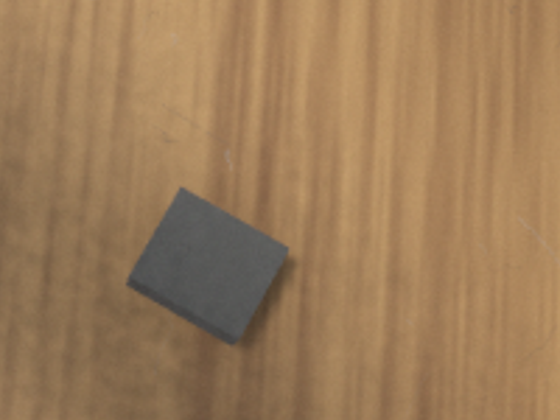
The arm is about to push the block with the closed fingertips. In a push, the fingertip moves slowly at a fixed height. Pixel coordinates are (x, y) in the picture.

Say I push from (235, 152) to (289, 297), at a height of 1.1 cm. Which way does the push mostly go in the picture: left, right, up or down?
down

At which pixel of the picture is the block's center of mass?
(206, 267)

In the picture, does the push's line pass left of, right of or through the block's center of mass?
Right of it

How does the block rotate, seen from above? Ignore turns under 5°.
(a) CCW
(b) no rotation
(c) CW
c
